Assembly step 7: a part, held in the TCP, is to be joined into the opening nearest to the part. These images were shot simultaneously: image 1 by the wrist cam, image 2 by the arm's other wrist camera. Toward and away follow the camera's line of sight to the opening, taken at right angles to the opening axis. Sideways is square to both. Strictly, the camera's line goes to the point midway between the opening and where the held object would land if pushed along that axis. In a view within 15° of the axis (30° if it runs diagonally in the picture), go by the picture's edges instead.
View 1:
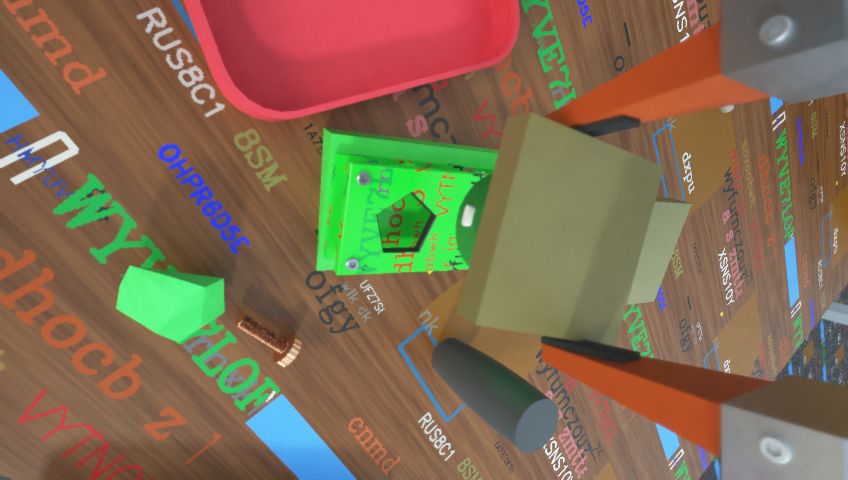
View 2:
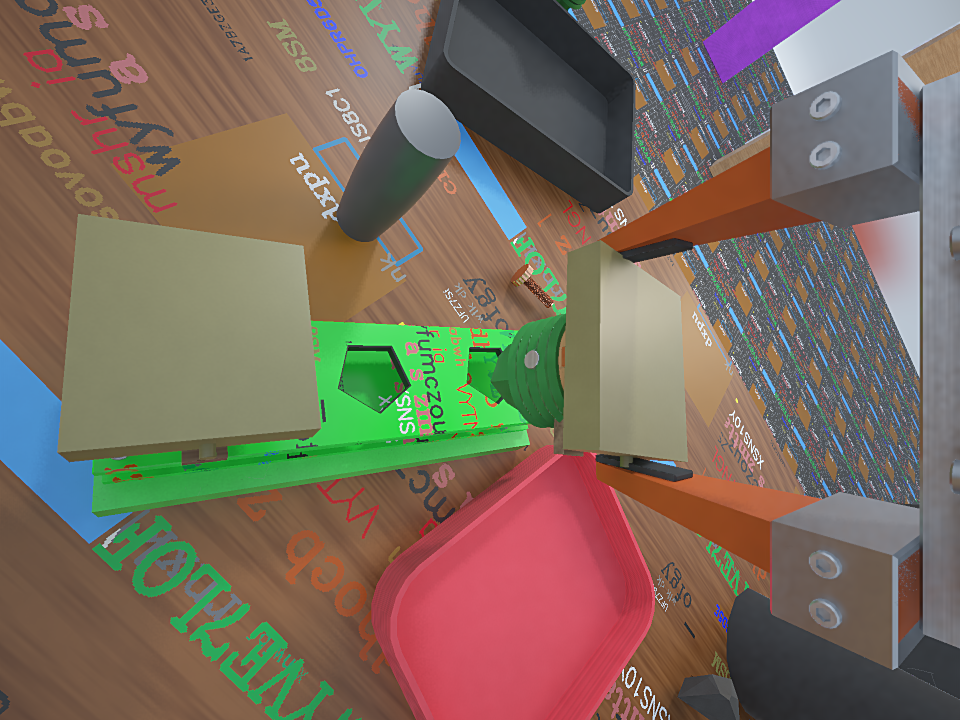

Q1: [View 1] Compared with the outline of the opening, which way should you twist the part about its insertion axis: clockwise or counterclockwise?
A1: Twist it counterclockwise.

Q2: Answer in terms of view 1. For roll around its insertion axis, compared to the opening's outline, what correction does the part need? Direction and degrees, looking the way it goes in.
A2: Counterclockwise 11°

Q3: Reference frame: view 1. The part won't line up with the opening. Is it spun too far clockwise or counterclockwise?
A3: It's spun 11° too far clockwise.

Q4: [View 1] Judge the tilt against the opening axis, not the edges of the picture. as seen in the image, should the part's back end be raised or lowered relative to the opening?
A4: it should be lowered.

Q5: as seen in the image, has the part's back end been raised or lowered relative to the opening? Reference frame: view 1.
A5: it's been raised.

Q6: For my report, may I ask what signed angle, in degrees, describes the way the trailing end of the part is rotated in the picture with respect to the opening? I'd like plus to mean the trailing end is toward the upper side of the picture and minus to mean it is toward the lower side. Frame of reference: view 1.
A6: +8°

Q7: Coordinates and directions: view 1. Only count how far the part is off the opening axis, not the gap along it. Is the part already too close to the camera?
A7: No

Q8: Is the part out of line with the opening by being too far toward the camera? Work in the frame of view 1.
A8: No

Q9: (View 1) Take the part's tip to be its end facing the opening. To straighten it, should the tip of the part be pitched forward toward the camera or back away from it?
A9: The tip should be pitched forward toward the camera.

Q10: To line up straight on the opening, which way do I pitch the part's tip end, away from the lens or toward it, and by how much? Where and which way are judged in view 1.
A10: Toward the lens, 13°

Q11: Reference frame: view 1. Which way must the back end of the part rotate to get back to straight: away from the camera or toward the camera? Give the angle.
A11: Away from the camera, 13°

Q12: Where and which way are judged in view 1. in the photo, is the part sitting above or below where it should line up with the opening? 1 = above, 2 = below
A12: 1
